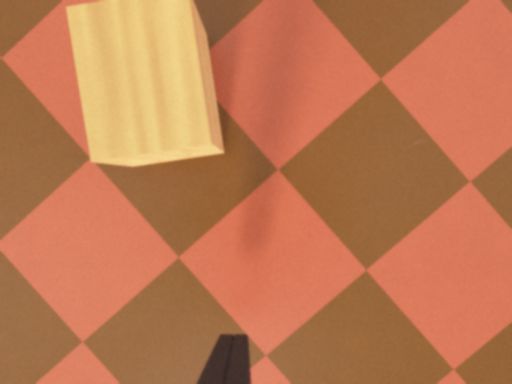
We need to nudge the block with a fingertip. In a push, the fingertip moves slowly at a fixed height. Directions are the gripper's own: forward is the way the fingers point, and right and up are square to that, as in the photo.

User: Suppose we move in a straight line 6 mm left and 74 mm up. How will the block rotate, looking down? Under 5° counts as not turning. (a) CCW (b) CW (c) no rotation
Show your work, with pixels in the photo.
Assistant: The push goes from (234, 345) to (214, 126).
In the photo, it goes mostly up.
The center of mass is at (156, 90).
The push's line passes right of the center of mass.
Pushing up, right of the center of mass, turns it counterclockwise.
Answer: a

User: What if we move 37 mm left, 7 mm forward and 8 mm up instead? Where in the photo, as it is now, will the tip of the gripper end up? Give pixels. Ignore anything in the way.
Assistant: (135, 313)

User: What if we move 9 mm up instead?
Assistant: (235, 319)

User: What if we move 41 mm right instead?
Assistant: (354, 346)
